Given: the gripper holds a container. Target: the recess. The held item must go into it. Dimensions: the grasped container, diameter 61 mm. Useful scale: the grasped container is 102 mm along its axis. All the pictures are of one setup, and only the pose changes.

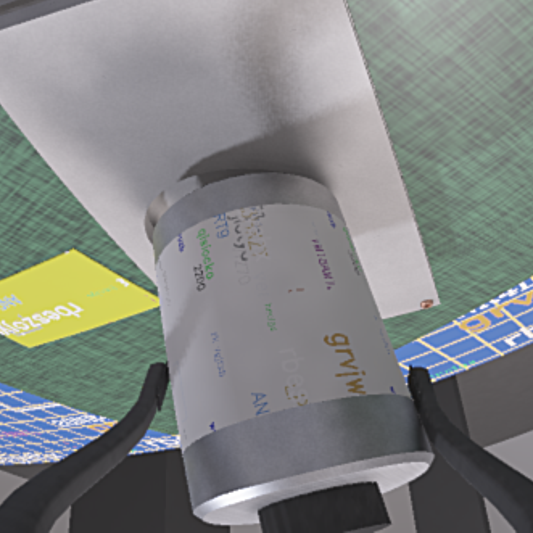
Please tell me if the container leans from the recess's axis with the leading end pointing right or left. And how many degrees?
Left, 9 deg

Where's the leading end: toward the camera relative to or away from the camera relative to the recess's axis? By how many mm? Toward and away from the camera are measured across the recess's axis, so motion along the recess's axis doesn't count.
Toward, 10 mm

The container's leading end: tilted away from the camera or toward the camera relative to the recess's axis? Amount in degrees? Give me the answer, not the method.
0 deg

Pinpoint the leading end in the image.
(246, 228)

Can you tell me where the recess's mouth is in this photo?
(243, 230)

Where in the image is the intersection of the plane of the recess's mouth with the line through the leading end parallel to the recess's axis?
(246, 212)

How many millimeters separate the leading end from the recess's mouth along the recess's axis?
6 mm

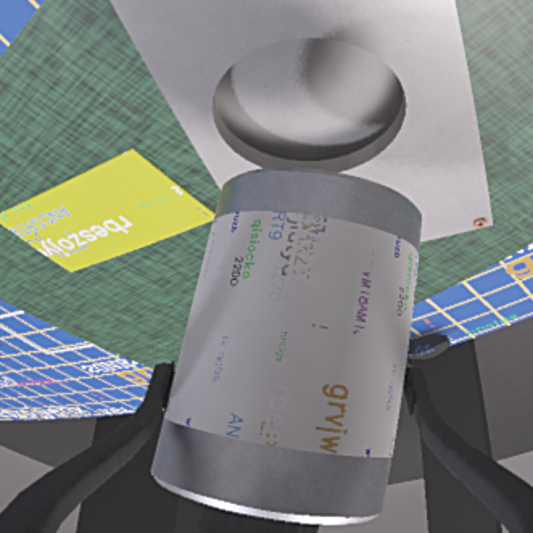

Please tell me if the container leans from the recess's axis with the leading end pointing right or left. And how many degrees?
Right, 10 deg

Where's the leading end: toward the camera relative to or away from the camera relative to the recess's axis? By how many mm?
Away, 1 mm

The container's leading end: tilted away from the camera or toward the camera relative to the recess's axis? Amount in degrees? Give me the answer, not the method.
Toward, 18 deg

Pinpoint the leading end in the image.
(321, 205)

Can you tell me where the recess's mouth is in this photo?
(309, 114)

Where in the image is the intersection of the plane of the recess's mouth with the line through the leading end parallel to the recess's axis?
(319, 116)

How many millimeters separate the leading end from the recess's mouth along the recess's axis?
39 mm

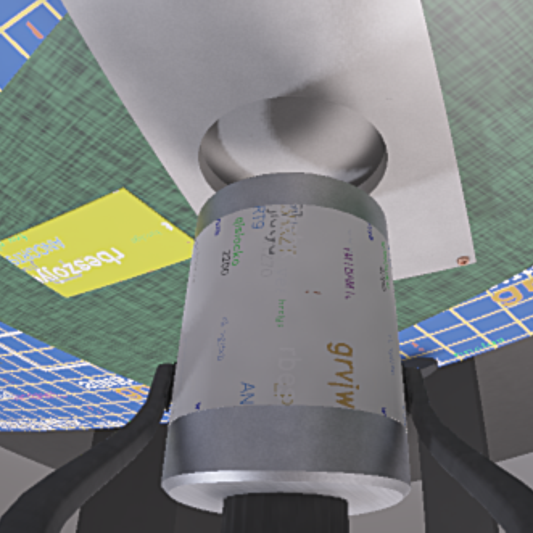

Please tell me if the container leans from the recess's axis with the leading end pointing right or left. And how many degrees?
0 deg

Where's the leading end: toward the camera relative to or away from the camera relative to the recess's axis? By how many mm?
0 mm

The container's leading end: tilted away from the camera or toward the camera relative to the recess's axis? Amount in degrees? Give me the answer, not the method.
0 deg

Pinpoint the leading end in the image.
(291, 227)

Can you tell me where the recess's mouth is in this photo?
(292, 164)

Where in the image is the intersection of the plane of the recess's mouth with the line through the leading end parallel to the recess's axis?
(292, 164)

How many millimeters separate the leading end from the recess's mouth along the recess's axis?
27 mm

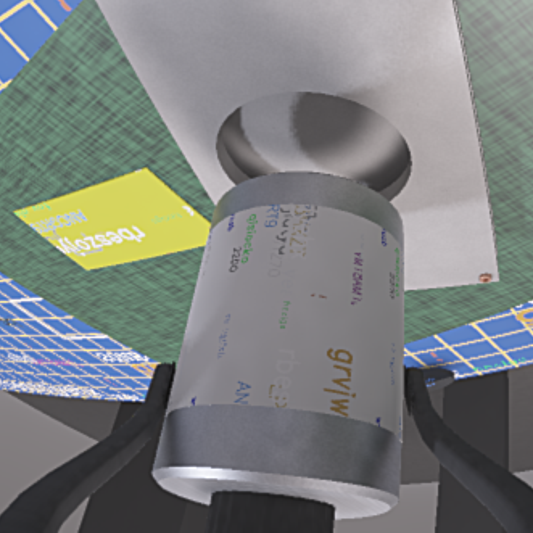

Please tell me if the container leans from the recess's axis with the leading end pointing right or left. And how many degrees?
Left, 3 deg

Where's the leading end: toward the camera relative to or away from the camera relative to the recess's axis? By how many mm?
Away, 5 mm

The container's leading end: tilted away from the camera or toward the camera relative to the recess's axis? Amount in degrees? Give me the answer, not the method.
0 deg

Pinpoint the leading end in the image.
(308, 225)

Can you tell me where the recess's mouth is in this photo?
(312, 162)

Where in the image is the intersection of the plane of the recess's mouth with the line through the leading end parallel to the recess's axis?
(317, 173)

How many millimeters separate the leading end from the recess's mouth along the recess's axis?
22 mm

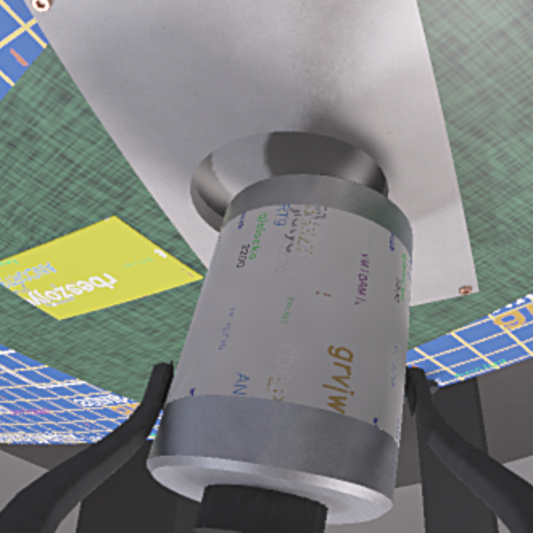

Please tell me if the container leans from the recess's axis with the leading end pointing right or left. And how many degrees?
Right, 9 deg

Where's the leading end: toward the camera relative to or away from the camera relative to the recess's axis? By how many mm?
0 mm

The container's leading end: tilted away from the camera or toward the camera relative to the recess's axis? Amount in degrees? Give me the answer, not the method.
Away, 1 deg

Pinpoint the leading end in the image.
(318, 230)

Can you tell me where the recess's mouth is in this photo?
(289, 198)

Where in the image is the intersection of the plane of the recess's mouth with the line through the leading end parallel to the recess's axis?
(318, 199)

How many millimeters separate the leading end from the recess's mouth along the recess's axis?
13 mm

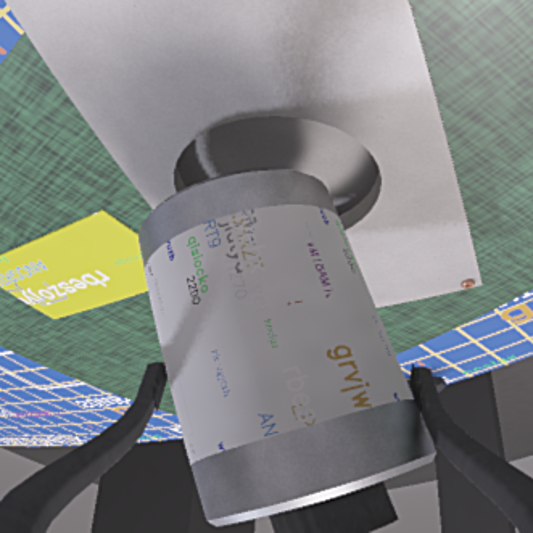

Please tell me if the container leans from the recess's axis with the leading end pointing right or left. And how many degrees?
Left, 19 deg

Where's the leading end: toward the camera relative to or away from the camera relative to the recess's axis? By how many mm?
Away, 1 mm

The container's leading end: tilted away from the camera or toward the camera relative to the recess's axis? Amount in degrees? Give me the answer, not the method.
Toward, 9 deg

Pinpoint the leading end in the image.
(234, 218)

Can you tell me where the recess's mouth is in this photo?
(277, 188)

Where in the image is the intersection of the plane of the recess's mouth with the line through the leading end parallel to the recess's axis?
(236, 188)

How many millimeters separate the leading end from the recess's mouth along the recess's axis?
12 mm

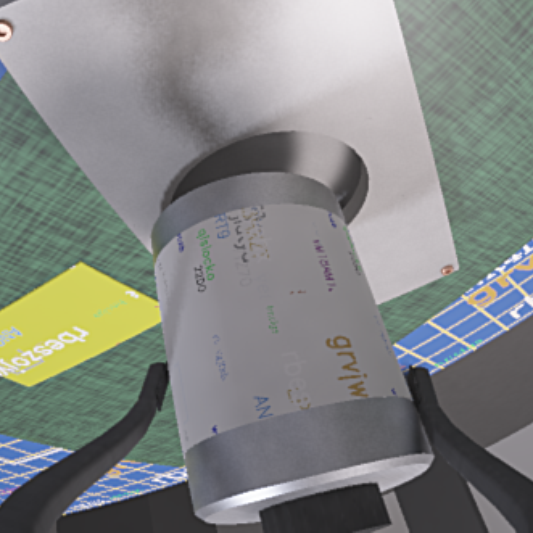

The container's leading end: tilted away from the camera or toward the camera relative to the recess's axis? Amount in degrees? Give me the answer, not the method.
Toward, 6 deg

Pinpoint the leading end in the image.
(245, 226)

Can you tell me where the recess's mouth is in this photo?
(271, 205)

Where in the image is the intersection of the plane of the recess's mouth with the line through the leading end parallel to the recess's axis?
(241, 210)

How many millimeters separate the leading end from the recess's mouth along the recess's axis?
7 mm
